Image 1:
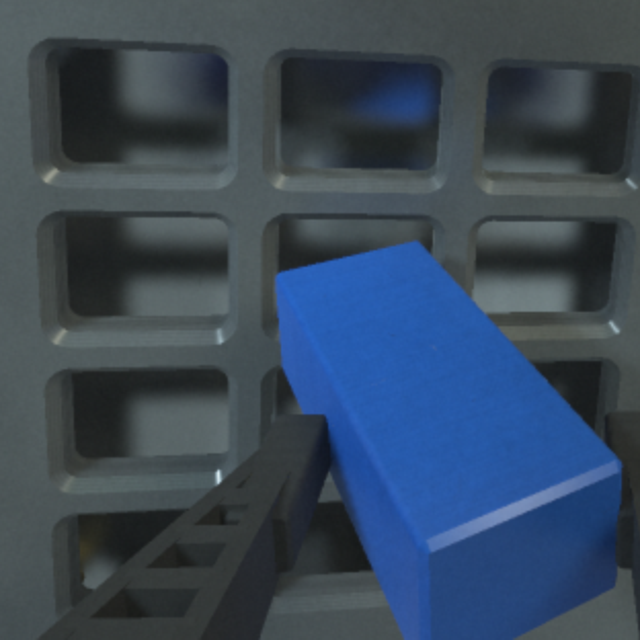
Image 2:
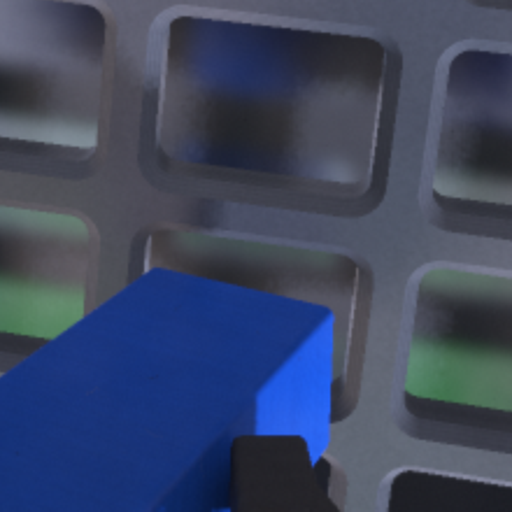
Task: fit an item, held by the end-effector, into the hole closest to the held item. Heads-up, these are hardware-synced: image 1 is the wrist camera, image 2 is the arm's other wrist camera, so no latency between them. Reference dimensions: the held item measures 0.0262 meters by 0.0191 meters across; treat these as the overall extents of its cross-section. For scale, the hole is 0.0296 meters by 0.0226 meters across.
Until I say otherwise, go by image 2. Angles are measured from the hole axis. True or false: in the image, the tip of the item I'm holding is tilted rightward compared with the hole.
True

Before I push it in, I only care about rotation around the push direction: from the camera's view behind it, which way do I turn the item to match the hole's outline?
Clockwise
